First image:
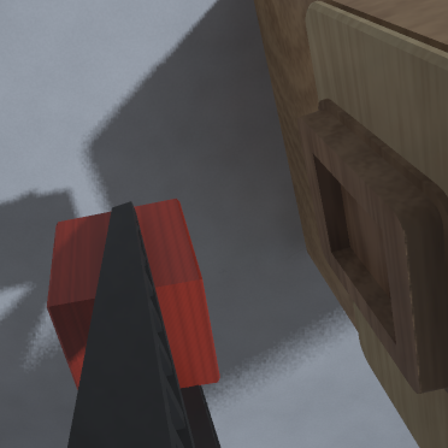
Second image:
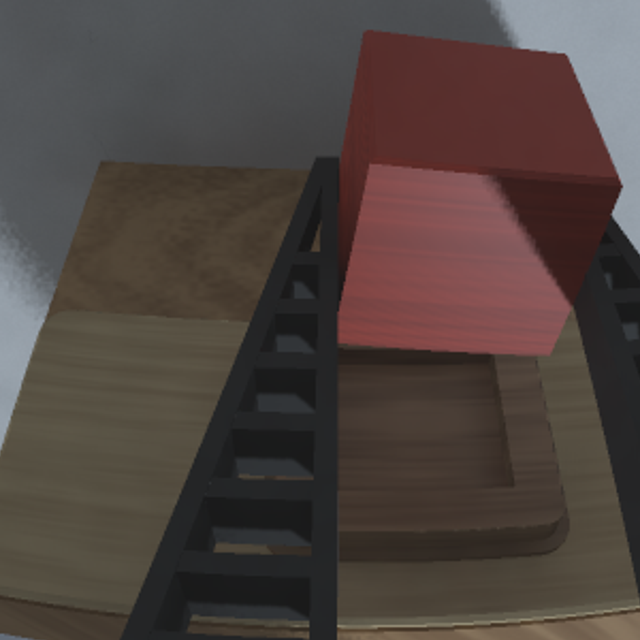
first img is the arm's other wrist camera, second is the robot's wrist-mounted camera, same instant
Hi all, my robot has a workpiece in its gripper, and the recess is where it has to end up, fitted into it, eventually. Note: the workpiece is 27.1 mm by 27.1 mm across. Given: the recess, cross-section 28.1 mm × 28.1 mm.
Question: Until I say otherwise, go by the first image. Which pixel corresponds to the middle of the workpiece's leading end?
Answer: (198, 284)
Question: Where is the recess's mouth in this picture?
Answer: (351, 242)
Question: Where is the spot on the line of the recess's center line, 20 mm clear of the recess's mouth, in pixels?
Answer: (253, 270)
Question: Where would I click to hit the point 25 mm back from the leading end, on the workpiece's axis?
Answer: (84, 304)
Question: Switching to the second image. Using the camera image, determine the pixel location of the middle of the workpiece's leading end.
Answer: (433, 276)
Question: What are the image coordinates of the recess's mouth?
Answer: (414, 415)
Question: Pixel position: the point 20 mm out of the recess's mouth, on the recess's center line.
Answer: (426, 334)
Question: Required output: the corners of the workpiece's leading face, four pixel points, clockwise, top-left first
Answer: (336, 204), (511, 220), (542, 355), (336, 342)
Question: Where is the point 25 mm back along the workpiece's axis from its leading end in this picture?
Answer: (477, 125)
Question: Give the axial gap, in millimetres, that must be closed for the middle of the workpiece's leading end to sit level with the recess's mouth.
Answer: 31.5 mm
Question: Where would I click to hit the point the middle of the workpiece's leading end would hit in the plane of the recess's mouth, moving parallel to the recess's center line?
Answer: (413, 413)
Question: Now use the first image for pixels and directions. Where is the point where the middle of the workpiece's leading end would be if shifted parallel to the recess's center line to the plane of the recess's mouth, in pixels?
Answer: (351, 242)
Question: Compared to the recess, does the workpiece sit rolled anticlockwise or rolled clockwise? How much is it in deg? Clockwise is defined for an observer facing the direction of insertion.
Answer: 0°
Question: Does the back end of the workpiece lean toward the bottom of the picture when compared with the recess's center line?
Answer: no
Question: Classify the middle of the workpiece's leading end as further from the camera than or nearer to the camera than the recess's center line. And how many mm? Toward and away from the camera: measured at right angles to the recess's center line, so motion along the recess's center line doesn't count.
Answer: further, 0.4 mm
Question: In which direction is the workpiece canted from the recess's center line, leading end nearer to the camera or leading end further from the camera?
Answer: further
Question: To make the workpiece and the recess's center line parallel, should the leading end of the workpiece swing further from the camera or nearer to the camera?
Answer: nearer
